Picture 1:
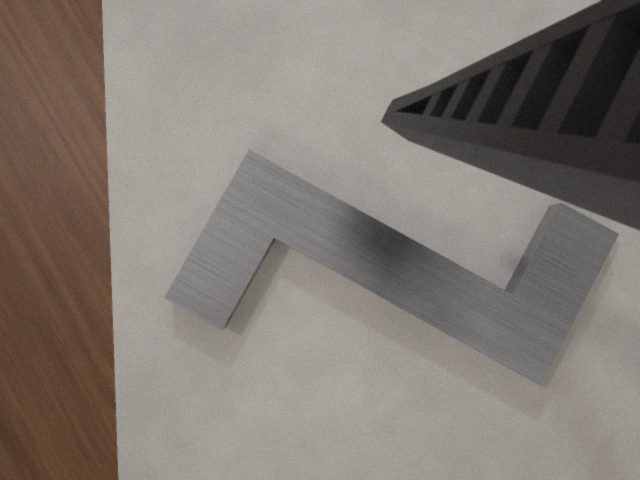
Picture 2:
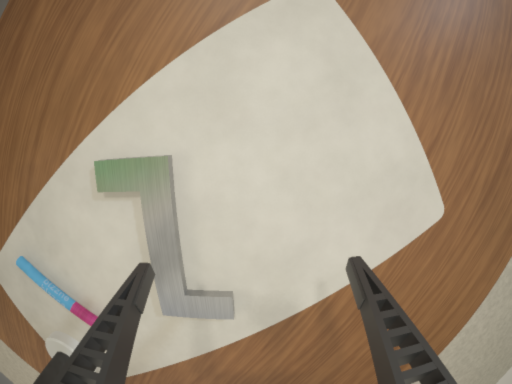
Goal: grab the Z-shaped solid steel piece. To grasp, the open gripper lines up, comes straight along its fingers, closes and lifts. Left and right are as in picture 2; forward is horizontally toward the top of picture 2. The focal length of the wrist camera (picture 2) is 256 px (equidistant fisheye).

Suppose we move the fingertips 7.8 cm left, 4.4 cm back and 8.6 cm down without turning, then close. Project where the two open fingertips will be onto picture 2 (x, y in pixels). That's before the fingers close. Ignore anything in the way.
(119, 258) and (219, 261)

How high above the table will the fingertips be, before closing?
0.9 cm

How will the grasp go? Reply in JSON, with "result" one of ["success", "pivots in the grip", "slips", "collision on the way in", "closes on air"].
{"result": "success"}
